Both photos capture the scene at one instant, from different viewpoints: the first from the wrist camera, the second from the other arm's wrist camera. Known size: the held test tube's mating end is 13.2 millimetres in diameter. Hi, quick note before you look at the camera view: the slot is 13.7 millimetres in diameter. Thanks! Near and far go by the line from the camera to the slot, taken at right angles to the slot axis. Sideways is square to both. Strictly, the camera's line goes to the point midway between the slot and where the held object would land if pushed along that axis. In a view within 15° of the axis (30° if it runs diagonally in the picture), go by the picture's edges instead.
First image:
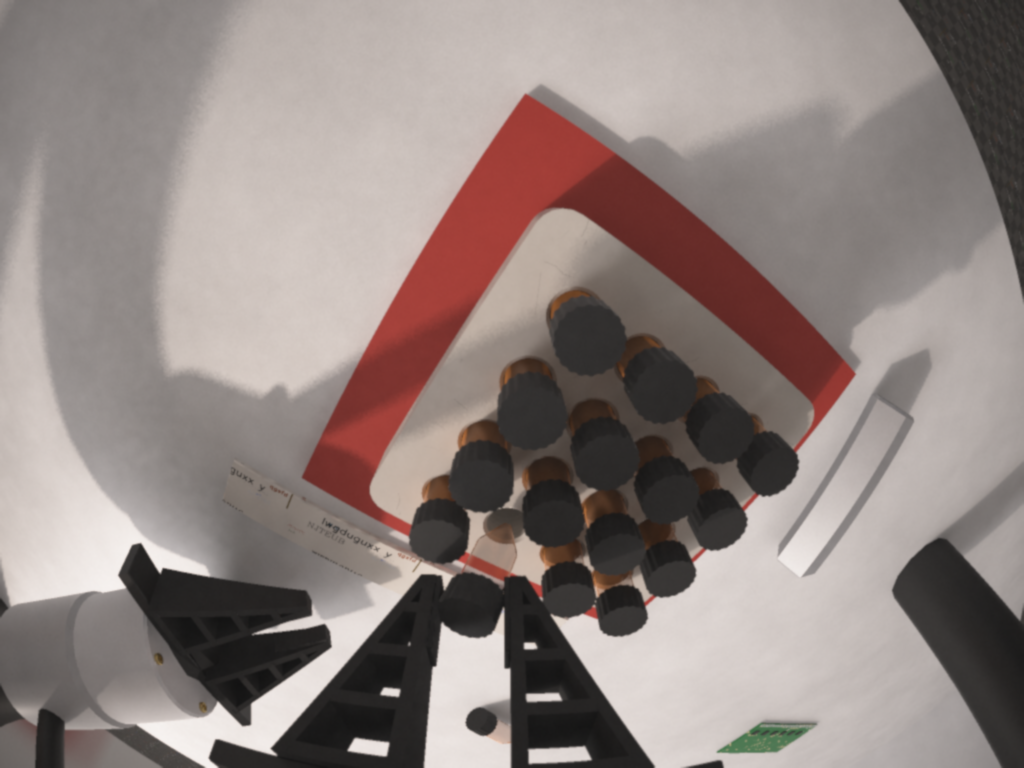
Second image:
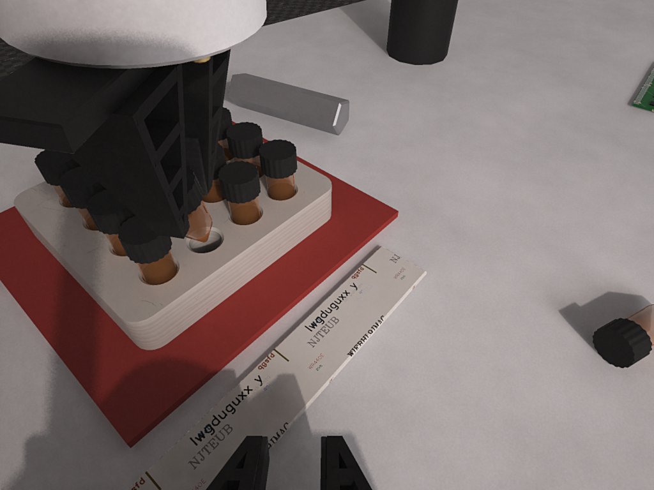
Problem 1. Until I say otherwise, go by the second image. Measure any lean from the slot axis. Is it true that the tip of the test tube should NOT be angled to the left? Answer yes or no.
no
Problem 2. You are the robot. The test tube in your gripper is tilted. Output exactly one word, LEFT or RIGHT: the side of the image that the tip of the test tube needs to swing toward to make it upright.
LEFT
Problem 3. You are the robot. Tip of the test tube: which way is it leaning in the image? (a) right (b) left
a
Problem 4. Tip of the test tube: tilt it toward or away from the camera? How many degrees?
Toward, 14°
